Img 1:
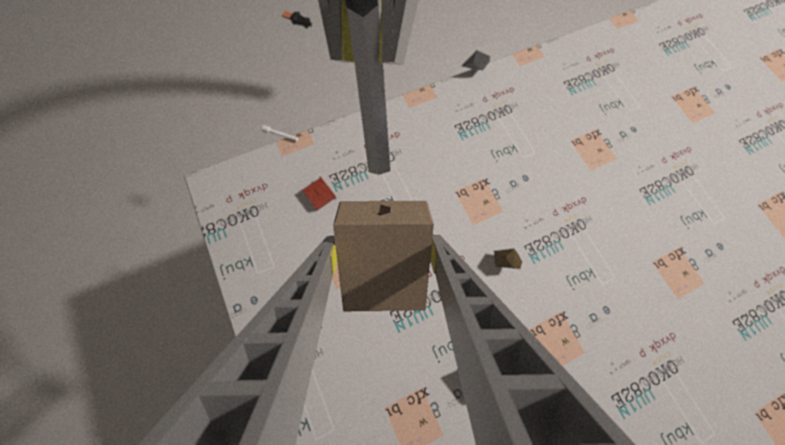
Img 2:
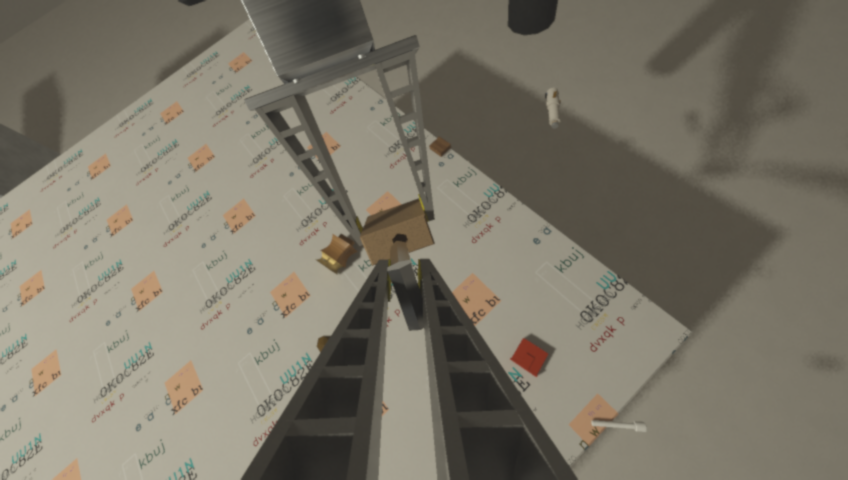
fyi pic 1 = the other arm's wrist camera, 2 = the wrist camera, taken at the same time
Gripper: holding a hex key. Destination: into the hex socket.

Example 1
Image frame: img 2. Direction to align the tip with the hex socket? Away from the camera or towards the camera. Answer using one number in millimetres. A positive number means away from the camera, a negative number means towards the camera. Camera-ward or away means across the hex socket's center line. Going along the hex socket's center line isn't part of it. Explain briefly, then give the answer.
Img 2: tip at [399, 249], hex socket at [400, 240]
Img 1: tip at [379, 169], hex socket at [380, 209]
Let g be the gap along the axis, d the offset away from img 2's camera, and s the offset to the right in img 2
s ≈ -0.7 mm
In img 2 it looks 4.4 mm out along the axis: 0.32 g + 0.95 d + 0.01 s = 4.4
In img 1 it looks 15.6 mm out along the axis: 0.87 g + 0.46 d + 0.16 s = 15.6
Solving: g = 19.0 mm, d = -1.8 mm
=> 1.8
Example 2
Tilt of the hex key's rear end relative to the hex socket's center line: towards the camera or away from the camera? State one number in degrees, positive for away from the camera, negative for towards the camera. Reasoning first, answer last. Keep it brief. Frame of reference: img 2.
If it were straight, the hex key would be seen about 20° from end-on
It's seen about 11° from end-on
Its rear end leans 20 - 11 = 9° towards the camera, so its tip points away from the camera
=> -9
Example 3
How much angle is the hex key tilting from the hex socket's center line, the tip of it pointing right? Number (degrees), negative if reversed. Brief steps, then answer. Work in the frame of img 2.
Tip at [399, 249]
50 mm back along its center line: [402, 274]
If it were straight, that would be at [400, 293]
The difference has a component of 3.0 px right
At about 2.63 px/mm, that's 3.0 / 2.63 = 1.1 mm
Its rear end leans asin(1.1 / 50) = 1° that way, so its tip points left
=> -1
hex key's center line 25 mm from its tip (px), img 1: [373, 104]
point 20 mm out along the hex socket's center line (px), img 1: [379, 165]
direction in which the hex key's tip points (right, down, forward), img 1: [0.07, 0.77, 0.63]
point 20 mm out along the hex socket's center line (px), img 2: [400, 252]
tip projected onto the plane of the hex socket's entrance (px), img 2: [399, 238]
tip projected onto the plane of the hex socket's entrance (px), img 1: [380, 211]
